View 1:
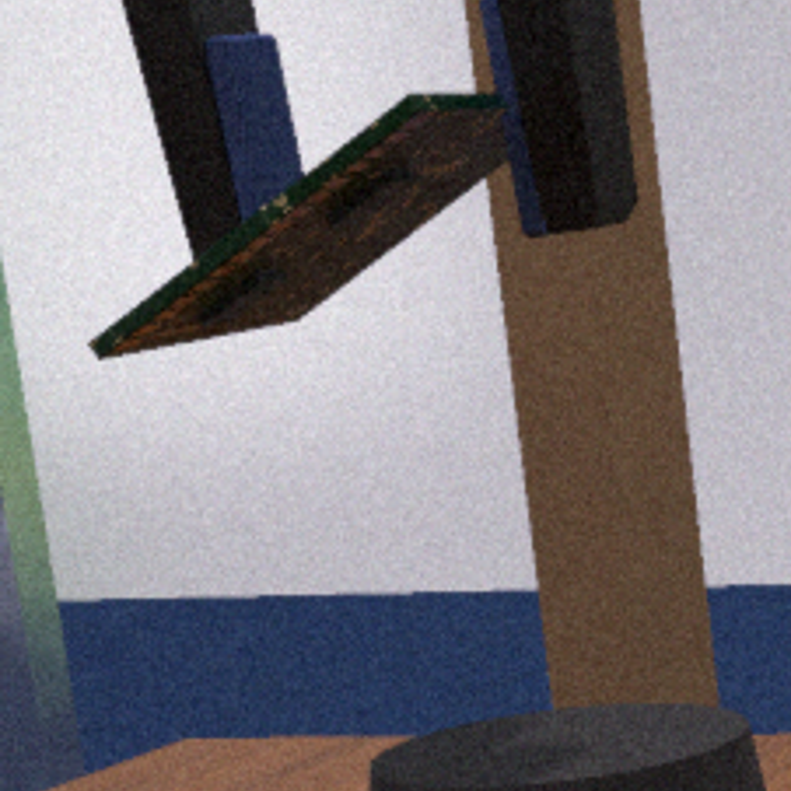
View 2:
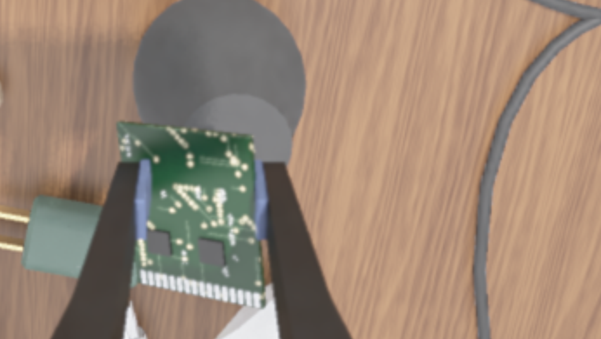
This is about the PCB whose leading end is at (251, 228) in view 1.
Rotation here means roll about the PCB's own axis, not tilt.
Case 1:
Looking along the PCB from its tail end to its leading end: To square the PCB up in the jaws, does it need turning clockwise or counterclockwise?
Counterclockwise

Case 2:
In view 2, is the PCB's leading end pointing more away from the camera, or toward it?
Away

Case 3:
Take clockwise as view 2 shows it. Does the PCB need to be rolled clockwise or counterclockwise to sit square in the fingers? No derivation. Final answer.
Counterclockwise

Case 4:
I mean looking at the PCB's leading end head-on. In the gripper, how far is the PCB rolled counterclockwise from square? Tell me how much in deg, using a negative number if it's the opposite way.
28
